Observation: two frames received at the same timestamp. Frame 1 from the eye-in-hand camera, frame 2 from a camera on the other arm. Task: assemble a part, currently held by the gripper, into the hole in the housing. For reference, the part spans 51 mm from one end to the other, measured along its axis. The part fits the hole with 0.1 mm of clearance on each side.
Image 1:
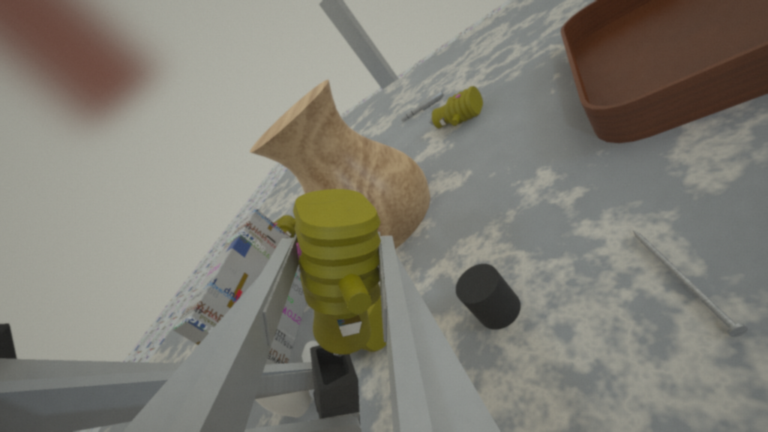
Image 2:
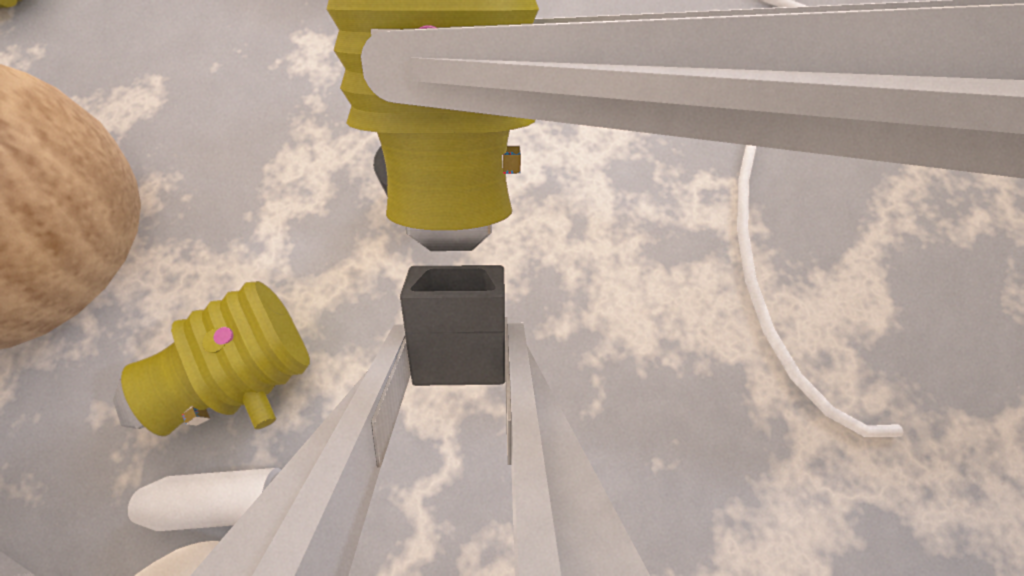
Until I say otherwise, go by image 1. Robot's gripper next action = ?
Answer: Shift the part 3.8 mm to the left and 1.1 mm toward the viewer. Then slide it straight in.
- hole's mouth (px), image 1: [332, 362]
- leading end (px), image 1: [342, 345]
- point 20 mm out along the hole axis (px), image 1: [329, 315]
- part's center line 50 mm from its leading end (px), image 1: [334, 209]
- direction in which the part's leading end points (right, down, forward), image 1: [0.00, 0.93, 0.38]
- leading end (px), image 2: [452, 245]
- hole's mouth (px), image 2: [454, 279]
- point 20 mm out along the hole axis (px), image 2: [448, 186]
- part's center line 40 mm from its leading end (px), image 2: [436, 28]
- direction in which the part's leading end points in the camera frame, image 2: [0.00, 0.85, 0.52]
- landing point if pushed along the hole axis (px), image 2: [453, 270]
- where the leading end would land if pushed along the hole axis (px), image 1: [343, 359]
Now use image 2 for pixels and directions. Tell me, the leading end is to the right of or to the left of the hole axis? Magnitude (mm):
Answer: 0.0 mm
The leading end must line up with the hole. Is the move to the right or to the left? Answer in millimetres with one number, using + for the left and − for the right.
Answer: 0.0
